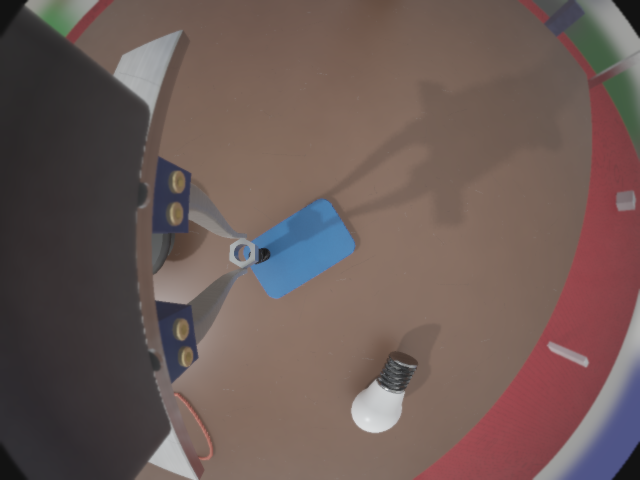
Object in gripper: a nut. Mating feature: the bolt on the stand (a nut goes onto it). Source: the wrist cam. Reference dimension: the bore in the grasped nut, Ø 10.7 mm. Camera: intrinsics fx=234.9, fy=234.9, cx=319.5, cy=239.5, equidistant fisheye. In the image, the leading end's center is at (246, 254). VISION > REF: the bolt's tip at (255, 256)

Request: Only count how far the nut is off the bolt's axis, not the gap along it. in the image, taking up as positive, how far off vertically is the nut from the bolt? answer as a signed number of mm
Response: +2.9 mm
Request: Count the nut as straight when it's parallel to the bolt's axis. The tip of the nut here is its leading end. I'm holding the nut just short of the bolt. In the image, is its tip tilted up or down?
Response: Down
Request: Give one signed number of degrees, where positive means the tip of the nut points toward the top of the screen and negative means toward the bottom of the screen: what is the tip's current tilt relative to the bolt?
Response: -9.3
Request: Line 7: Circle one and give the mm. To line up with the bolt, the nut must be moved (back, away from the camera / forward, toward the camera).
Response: Forward, toward the camera, 4.7 mm
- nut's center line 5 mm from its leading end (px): (243, 253)
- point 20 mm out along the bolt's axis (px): (246, 259)
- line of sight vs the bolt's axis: 15.4°
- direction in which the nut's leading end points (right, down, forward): [-0.02, 0.17, 0.99]
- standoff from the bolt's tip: 2.6 mm
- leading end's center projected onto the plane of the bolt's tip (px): (247, 254)
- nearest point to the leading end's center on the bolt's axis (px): (254, 257)
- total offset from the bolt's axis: 5.6 mm
